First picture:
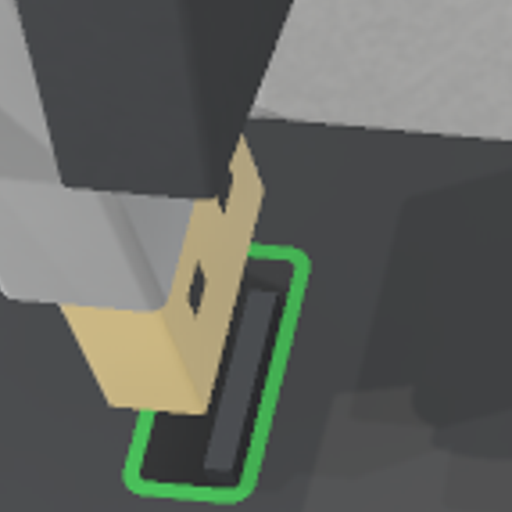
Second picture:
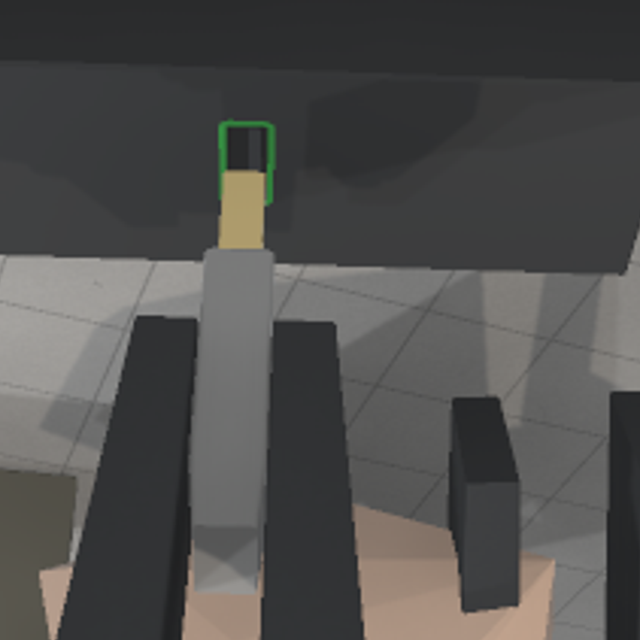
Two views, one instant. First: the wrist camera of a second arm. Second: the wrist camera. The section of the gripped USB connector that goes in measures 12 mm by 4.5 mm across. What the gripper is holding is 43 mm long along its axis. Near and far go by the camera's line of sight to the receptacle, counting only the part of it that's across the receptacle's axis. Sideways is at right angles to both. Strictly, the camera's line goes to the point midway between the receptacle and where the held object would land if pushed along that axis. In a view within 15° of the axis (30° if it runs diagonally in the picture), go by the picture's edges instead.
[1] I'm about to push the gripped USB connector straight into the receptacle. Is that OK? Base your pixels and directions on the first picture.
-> Yes. It's lined up and straight, so guide it straight in.
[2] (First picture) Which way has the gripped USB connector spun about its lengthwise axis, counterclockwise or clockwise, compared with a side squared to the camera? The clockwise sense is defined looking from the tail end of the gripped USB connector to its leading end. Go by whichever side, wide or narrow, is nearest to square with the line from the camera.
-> Clockwise
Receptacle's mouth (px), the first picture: (218, 369)
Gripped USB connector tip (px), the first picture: (188, 296)
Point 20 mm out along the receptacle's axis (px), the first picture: (119, 141)
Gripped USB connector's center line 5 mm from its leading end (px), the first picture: (164, 240)
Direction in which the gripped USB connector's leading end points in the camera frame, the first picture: [-0.01, 0.50, 0.86]
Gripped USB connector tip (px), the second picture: (244, 207)
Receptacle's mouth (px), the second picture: (246, 164)
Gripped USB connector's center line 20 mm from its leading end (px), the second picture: (236, 354)
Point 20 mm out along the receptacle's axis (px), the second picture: (238, 301)
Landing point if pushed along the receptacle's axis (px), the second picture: (246, 163)
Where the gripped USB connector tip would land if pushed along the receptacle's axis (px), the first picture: (219, 367)
